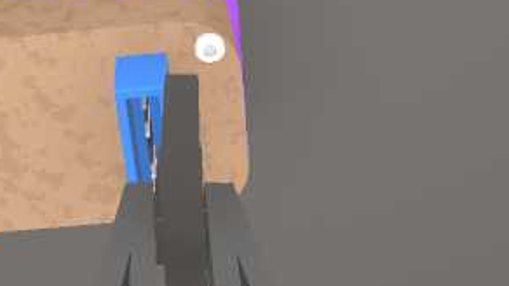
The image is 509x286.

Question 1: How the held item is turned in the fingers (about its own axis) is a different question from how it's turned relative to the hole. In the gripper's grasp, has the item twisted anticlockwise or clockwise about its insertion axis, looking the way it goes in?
Anticlockwise

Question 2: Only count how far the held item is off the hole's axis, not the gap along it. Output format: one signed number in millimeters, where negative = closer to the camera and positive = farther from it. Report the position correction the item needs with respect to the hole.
5.6

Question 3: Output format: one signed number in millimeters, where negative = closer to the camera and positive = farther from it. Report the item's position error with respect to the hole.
-5.6

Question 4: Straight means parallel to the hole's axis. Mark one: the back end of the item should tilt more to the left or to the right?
right

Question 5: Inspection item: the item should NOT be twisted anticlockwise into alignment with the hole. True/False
False

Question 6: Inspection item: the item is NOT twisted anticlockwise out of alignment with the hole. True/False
True

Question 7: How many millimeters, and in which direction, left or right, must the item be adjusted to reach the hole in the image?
6.0 mm, left

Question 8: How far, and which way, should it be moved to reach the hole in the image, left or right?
6.0 mm left

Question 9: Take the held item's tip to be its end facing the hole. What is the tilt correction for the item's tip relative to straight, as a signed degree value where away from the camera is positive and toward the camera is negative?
-5°

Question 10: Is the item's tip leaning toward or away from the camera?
It's leaning away from the camera.
